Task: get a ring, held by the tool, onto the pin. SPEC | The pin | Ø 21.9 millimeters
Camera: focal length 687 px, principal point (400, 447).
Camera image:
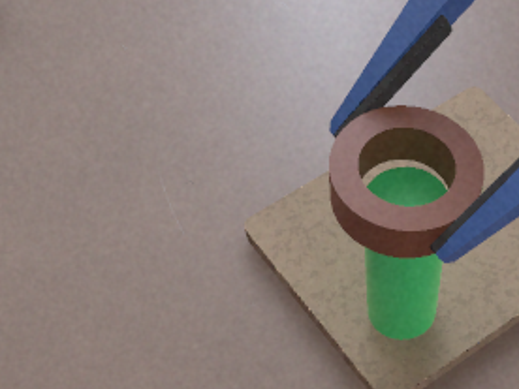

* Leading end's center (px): (403, 196)
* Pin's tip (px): (406, 202)
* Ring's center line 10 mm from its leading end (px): (407, 167)
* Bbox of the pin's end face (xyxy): [362, 166, 450, 240]
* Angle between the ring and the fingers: 58°
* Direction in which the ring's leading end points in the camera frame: [-0.07, 0.34, 0.94]
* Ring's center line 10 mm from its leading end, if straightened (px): (404, 167)
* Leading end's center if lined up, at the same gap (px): (406, 199)

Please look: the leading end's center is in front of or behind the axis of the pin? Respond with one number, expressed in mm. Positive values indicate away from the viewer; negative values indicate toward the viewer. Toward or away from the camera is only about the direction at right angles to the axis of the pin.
+1

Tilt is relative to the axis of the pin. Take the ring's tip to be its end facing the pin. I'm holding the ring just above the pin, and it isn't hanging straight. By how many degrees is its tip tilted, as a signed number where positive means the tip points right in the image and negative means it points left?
-3°

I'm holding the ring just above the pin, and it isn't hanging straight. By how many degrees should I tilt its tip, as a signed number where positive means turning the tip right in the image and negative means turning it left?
3°
